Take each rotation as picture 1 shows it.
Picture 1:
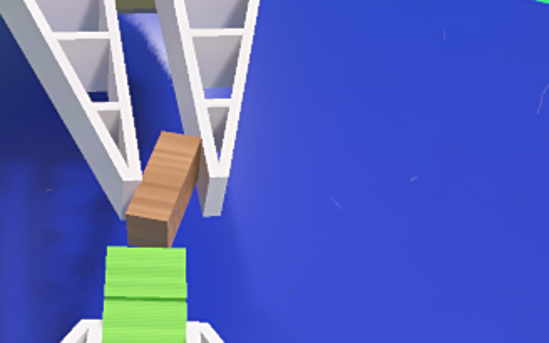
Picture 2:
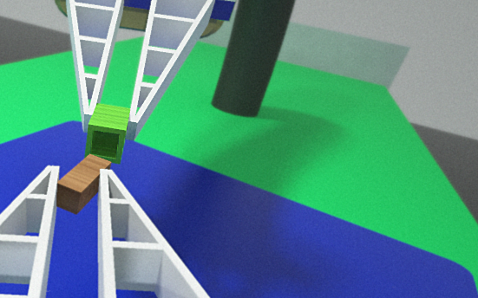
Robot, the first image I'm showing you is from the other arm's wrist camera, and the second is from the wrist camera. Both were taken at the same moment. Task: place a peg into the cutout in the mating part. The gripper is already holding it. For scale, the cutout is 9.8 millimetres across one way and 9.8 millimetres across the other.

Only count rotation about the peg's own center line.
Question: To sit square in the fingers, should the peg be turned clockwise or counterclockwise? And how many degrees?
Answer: 7° clockwise
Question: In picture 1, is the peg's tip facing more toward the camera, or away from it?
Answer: toward
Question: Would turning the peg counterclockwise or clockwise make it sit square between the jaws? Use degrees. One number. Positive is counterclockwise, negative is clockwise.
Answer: -7
